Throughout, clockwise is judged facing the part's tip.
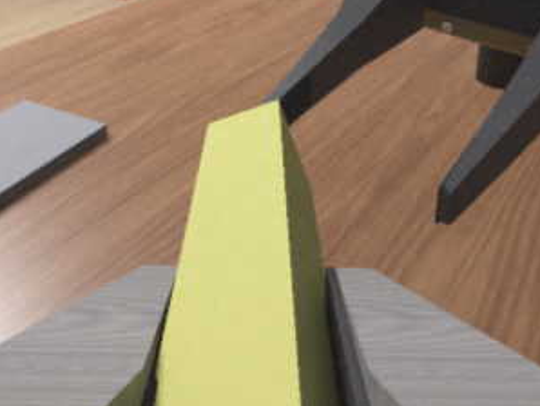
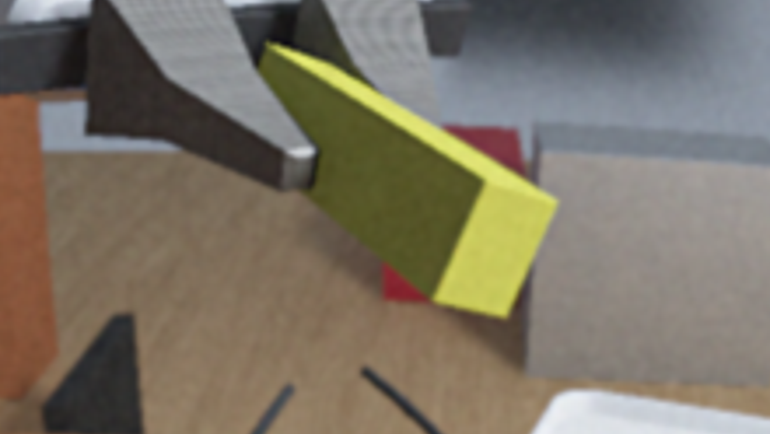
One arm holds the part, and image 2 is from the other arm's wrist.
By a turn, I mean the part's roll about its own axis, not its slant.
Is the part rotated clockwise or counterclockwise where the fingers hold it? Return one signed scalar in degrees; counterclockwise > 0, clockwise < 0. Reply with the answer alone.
-21
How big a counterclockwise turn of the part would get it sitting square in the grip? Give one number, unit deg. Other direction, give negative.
21
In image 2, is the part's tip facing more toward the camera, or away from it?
Toward
